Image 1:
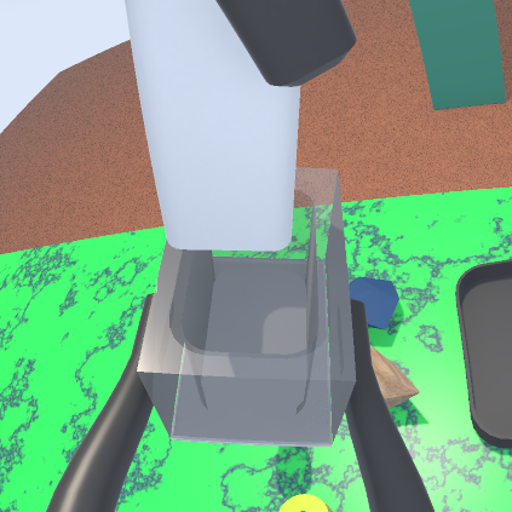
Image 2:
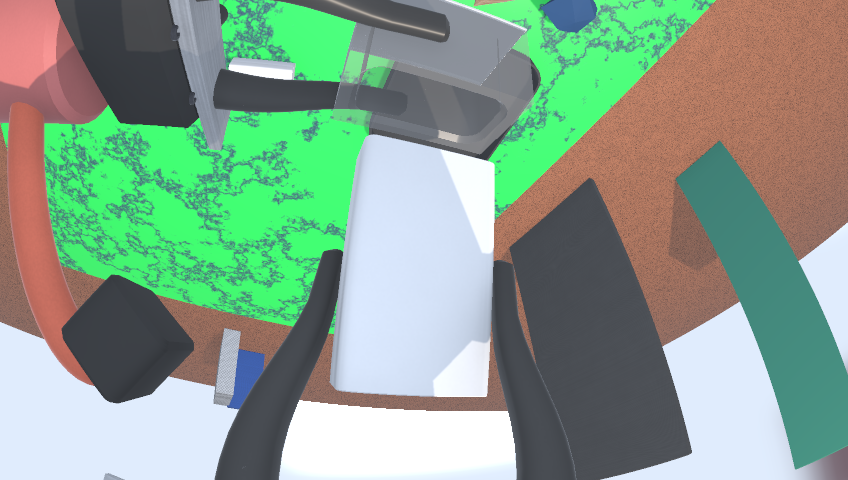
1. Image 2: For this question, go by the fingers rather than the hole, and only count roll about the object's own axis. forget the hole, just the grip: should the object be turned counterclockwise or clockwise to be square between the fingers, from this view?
counterclockwise
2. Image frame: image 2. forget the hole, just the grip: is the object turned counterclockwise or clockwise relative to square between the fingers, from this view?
clockwise
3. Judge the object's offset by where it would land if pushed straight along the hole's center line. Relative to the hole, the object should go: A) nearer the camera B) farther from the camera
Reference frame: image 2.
B
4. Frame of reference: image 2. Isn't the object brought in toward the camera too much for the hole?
Yes
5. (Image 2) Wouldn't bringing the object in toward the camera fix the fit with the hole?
No
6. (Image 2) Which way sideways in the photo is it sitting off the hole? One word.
right
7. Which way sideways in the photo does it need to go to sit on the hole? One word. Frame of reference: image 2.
left
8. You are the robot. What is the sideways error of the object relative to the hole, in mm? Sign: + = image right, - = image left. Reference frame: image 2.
+0.8 mm
